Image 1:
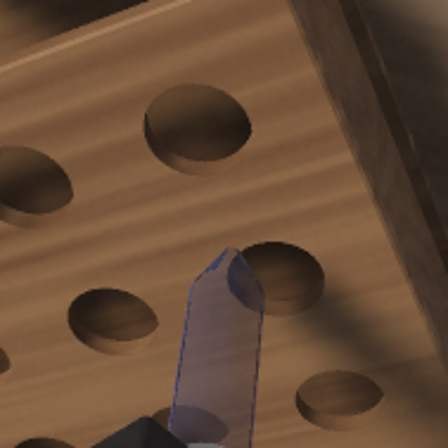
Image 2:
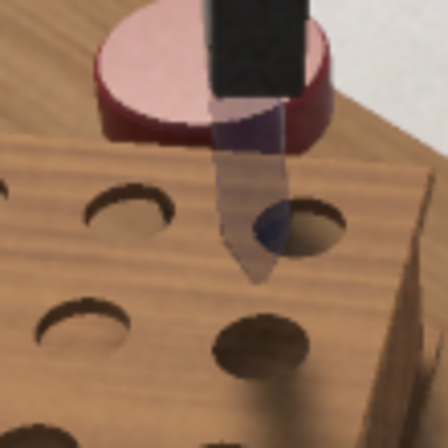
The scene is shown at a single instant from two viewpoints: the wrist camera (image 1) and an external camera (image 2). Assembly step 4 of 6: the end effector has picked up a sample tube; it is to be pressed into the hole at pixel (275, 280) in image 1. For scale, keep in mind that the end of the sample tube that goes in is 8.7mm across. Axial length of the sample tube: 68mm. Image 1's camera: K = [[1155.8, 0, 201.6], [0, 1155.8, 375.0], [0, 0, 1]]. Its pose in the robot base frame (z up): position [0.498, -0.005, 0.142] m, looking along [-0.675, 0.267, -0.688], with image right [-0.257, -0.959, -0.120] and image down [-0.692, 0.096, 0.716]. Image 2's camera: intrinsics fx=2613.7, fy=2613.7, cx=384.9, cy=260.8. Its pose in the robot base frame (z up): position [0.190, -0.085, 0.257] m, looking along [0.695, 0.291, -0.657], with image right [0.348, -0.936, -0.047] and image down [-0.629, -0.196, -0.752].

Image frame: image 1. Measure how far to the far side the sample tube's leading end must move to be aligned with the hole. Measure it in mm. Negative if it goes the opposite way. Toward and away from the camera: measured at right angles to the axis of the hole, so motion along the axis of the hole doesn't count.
+6
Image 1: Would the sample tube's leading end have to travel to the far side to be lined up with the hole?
yes
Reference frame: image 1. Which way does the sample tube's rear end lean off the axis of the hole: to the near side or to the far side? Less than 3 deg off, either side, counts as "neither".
neither
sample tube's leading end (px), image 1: (232, 254)
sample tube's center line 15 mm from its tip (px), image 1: (221, 341)
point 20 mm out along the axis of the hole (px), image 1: (262, 396)
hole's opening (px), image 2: (261, 346)
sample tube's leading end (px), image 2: (258, 279)
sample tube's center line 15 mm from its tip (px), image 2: (252, 189)
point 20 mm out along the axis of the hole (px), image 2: (248, 226)
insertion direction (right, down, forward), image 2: [0.05, 0.75, 0.66]
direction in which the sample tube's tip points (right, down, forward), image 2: [0.02, 0.75, 0.66]
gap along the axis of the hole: 4 mm
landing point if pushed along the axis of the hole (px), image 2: (261, 301)
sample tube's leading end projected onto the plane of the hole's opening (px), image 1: (235, 234)
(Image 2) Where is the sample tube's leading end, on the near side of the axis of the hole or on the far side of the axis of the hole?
far side
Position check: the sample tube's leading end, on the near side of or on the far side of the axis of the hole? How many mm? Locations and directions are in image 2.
far side, 9 mm
